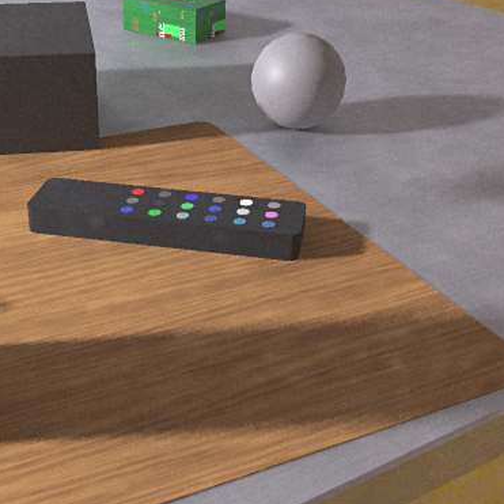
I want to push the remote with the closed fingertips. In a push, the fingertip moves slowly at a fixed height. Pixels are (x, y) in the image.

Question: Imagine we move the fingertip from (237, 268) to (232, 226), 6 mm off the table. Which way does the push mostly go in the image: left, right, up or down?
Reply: up

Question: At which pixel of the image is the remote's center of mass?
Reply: (166, 217)

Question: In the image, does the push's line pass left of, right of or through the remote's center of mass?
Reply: Right of it

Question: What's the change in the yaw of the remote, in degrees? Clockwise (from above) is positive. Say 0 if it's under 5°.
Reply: -21
